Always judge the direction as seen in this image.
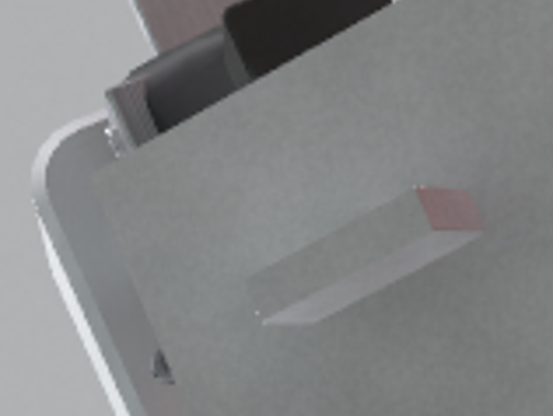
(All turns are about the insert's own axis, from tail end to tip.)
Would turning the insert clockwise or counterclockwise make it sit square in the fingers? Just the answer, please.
Counterclockwise
